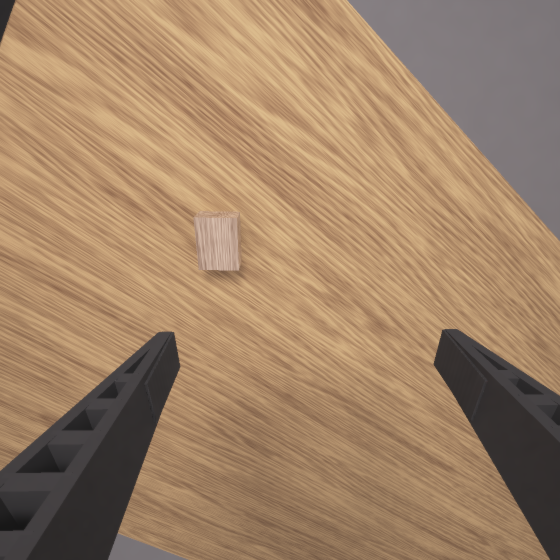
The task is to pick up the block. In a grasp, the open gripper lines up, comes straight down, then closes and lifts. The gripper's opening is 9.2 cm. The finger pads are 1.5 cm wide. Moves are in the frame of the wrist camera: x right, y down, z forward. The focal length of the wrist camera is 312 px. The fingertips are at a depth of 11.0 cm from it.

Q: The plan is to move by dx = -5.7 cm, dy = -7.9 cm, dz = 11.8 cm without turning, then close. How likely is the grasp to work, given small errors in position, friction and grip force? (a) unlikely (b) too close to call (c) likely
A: b

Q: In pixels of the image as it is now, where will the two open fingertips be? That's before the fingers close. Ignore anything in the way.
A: (153, 205) and (278, 204)

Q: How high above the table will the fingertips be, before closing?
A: 1.1 cm
